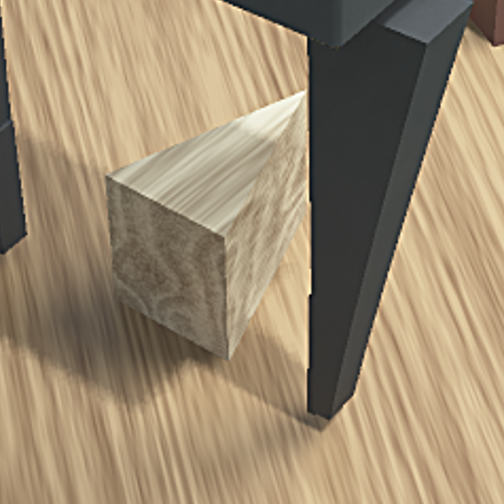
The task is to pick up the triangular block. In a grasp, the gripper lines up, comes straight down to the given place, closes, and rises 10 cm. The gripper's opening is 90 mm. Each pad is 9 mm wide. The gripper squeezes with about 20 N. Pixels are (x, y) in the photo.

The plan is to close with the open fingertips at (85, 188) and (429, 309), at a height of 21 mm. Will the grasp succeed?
Yes
